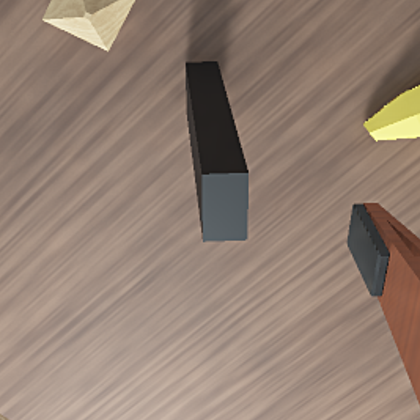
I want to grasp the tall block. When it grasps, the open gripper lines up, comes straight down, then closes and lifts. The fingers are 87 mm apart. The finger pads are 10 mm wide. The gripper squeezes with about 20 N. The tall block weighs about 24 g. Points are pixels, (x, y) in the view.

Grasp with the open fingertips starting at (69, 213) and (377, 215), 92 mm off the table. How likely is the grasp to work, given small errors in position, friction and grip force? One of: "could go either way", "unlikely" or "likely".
unlikely
